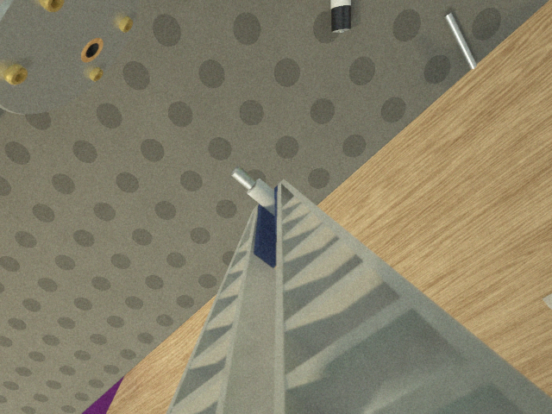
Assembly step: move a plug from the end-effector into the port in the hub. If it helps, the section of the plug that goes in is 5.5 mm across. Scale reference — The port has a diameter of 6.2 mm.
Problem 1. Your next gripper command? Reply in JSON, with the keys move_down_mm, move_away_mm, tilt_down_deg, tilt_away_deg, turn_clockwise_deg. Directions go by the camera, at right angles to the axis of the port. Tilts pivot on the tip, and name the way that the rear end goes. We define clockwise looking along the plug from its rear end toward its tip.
{"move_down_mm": 0.1, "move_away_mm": -0.1, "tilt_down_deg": 0, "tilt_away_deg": 0, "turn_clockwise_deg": 0}
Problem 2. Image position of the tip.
[233, 169]
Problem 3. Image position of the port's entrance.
[92, 50]
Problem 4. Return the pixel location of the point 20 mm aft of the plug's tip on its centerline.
[268, 198]
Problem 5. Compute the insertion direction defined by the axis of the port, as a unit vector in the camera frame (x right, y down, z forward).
[-0.73, -0.61, -0.31]
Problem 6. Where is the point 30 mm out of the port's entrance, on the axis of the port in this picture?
[165, 111]
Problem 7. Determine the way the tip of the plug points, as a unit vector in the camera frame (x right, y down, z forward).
[-0.73, -0.61, -0.31]
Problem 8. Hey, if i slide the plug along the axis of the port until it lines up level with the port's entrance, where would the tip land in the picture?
[92, 50]
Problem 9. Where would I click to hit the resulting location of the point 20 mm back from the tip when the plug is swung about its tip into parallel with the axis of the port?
[268, 198]
